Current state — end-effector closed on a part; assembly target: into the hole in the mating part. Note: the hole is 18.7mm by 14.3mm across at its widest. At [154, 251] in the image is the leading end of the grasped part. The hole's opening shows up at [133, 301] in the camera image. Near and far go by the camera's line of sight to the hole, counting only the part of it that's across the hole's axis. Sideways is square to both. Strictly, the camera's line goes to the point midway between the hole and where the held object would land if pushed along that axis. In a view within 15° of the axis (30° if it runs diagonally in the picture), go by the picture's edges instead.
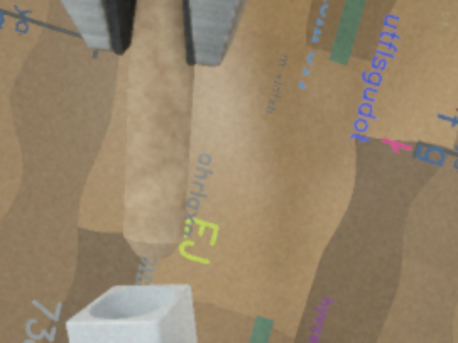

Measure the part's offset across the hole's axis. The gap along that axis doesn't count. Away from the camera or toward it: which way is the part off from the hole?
away

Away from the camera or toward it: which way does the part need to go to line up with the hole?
toward

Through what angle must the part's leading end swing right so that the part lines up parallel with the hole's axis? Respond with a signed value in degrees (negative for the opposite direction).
+9

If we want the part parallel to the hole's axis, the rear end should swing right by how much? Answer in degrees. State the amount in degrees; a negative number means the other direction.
-9

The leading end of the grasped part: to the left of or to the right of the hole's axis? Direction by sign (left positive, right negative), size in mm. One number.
-5.4

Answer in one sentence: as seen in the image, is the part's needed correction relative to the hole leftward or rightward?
Its needed correction is leftward.

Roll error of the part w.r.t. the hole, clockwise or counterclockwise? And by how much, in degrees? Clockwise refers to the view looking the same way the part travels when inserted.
17° counterclockwise

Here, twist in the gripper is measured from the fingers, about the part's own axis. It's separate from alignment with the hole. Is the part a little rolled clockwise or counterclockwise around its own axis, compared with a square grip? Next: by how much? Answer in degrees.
14° counterclockwise
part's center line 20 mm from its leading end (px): [158, 158]
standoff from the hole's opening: 6.9 mm
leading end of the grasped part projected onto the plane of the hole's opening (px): [158, 282]
